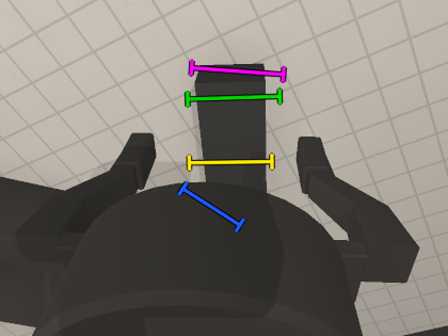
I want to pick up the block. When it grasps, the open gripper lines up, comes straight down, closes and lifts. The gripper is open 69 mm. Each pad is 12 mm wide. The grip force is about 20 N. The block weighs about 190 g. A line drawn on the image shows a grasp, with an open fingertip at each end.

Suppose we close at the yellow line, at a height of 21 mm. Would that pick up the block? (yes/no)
yes
